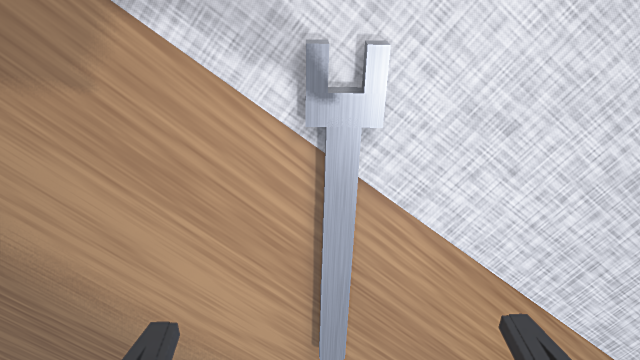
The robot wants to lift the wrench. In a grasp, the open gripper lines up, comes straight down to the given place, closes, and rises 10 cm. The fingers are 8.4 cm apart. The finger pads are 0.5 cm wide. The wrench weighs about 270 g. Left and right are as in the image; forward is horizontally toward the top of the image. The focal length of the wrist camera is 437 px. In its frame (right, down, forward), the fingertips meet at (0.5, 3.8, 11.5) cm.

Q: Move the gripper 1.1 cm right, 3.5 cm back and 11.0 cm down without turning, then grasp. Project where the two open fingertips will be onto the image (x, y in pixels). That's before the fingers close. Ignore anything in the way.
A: (265, 212) and (425, 210)

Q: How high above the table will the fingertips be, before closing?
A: 0.4 cm

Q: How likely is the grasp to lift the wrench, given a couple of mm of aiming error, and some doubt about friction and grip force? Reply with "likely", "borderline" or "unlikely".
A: likely

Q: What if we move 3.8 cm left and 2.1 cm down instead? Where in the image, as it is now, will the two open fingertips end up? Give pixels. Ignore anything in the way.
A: (69, 276) and (348, 271)
